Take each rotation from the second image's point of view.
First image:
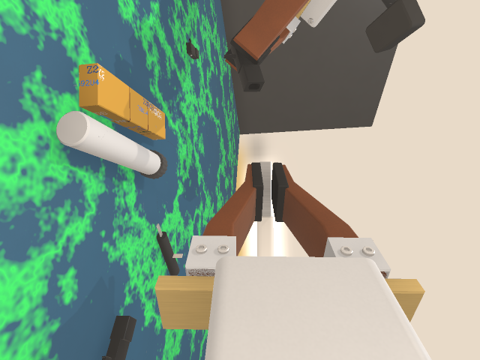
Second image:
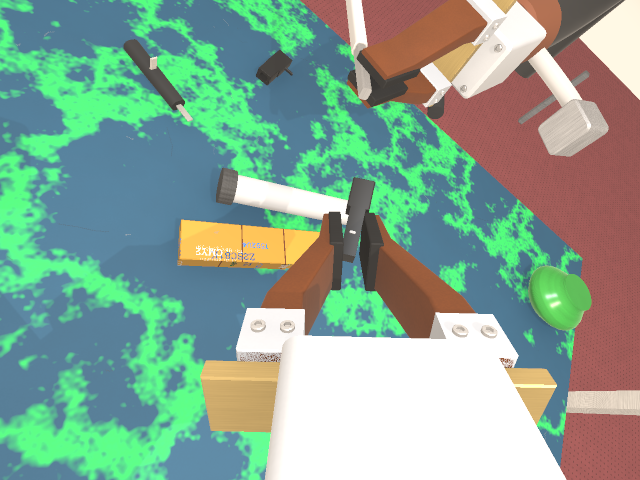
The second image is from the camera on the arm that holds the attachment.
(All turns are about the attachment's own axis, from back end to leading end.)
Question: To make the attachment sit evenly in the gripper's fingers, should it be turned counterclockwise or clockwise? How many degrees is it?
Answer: 1 deg clockwise
